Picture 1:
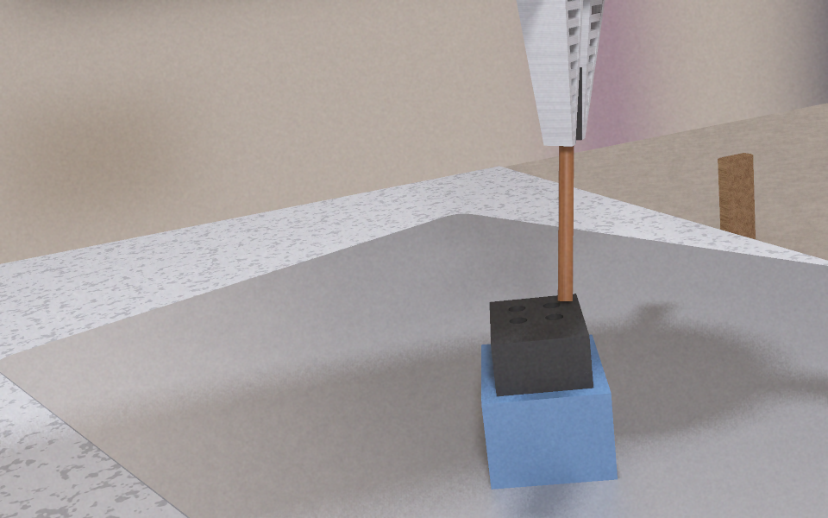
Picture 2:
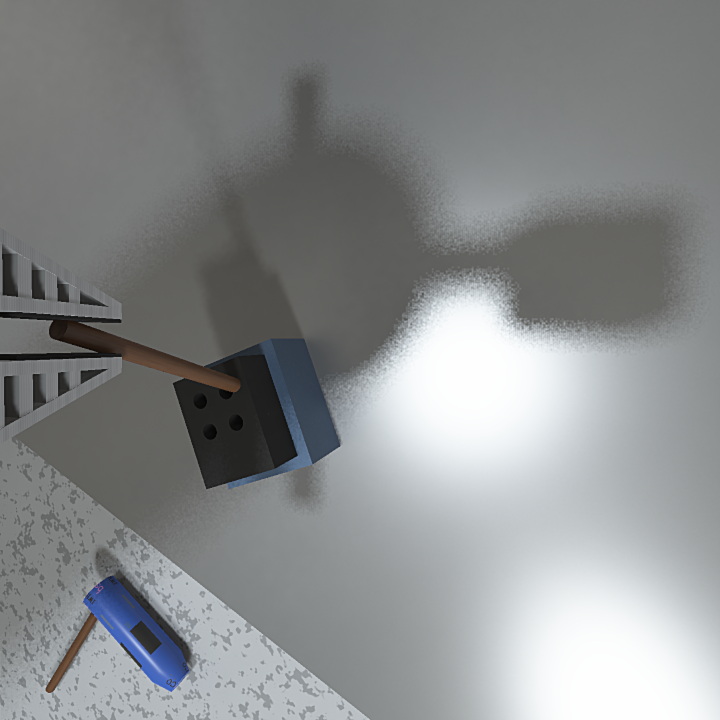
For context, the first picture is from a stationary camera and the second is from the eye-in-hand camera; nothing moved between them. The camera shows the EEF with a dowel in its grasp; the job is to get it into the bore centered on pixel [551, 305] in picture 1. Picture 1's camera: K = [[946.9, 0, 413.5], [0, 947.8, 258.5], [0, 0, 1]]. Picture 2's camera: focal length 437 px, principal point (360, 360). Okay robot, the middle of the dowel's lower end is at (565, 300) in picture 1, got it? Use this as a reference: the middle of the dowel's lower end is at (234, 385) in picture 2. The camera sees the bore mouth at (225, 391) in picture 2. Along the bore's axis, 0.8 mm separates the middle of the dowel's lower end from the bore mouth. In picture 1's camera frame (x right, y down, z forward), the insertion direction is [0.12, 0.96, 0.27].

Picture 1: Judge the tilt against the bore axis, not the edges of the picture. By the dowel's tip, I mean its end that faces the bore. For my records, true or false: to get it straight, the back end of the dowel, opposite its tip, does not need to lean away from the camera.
True

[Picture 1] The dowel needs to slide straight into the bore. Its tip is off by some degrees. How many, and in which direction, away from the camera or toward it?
16 degrees, toward the camera.

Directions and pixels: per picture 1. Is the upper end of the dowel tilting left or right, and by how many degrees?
Right, 5 degrees

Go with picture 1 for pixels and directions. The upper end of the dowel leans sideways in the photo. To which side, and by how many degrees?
Right, 5°

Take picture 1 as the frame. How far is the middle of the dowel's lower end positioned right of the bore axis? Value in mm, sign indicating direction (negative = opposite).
3.9

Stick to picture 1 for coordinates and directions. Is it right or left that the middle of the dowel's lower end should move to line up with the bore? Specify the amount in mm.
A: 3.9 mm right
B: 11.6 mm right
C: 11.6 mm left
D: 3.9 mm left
D
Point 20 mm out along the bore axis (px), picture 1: (545, 237)
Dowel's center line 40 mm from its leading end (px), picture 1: (566, 159)
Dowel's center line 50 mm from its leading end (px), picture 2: (85, 336)
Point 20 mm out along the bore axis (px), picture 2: (178, 400)
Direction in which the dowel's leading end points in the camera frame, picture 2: [0.29, 0.24, 0.93]
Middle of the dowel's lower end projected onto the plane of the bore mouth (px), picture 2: (235, 384)
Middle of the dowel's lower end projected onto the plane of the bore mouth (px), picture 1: (565, 303)
